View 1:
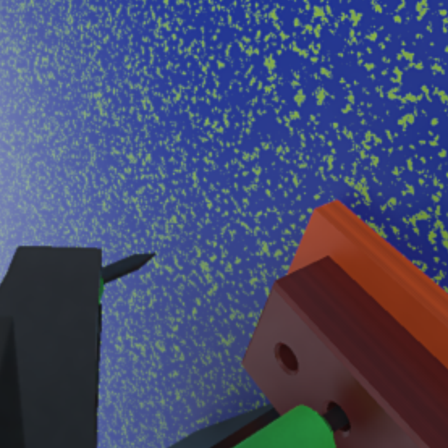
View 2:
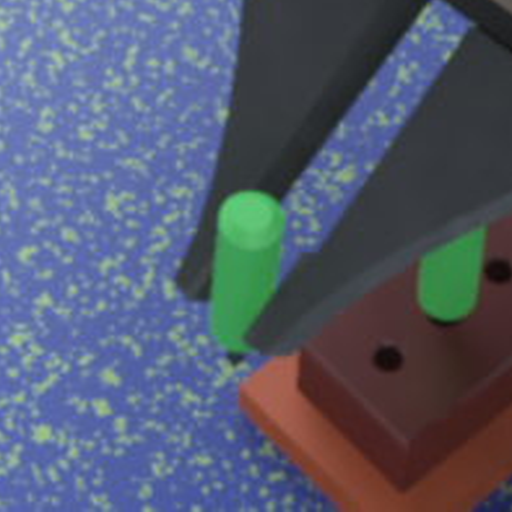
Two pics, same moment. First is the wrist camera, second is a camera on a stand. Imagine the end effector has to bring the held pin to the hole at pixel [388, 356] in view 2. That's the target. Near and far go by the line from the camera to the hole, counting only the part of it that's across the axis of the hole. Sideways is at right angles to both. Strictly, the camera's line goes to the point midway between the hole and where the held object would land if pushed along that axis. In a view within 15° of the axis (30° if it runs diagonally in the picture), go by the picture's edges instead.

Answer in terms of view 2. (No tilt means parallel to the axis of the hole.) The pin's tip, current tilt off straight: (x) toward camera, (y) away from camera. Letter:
y

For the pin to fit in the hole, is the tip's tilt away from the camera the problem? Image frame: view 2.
Yes

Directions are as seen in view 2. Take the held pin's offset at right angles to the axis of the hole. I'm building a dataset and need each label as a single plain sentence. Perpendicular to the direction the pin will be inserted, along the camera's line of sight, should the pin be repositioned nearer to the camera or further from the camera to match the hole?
It should be repositioned further from the camera.

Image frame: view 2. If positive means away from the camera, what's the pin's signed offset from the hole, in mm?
-13 mm

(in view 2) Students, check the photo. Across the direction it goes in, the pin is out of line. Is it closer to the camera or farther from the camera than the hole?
Closer

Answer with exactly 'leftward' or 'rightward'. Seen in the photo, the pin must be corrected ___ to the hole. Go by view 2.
rightward

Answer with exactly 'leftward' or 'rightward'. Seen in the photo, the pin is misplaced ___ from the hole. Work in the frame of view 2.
leftward

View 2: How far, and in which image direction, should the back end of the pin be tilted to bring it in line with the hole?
2° to the left

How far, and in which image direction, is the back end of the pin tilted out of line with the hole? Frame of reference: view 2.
2° to the right

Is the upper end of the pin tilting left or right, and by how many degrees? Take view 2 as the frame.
Right, 2 degrees
